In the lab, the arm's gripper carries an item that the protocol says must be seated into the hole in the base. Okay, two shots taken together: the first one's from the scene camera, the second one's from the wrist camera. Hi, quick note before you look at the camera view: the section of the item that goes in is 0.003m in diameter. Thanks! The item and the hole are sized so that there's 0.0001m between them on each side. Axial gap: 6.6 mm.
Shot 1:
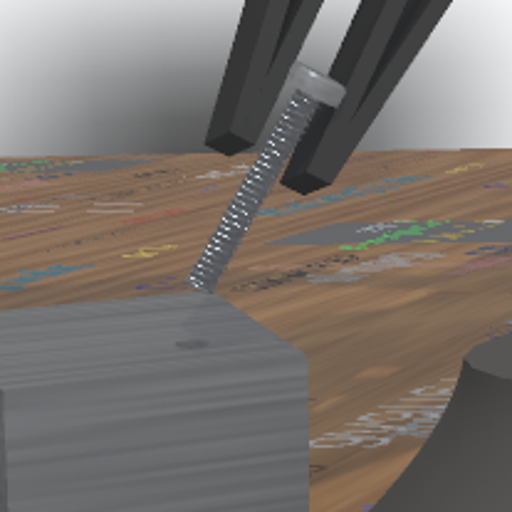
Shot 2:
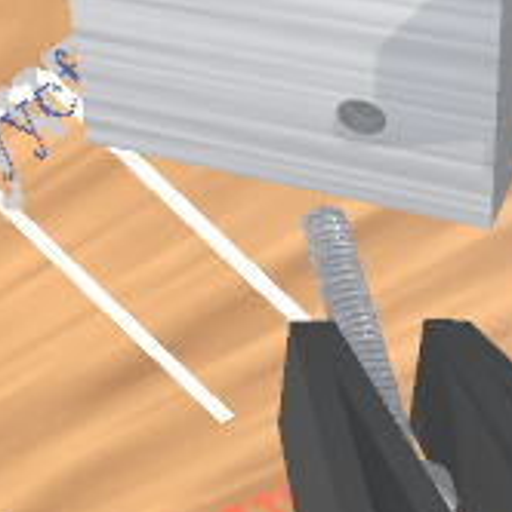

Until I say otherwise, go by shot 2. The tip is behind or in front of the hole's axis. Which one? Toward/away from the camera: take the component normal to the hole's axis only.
behind
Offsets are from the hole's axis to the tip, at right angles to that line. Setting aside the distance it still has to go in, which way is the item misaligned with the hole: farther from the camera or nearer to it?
Farther
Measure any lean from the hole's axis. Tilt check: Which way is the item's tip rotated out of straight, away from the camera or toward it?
The tip is rotated 3.4° away from the camera.
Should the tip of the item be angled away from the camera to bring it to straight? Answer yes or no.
no
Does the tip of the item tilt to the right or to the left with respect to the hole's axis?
left
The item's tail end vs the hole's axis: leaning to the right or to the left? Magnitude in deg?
right, 29.7°
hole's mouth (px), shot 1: (192, 343)
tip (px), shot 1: (198, 287)
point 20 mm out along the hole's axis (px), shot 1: (187, 142)
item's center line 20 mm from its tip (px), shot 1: (302, 106)
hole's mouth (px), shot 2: (361, 117)
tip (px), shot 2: (322, 217)
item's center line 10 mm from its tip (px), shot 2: (356, 334)
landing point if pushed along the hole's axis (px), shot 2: (353, 154)
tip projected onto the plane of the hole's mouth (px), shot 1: (200, 354)
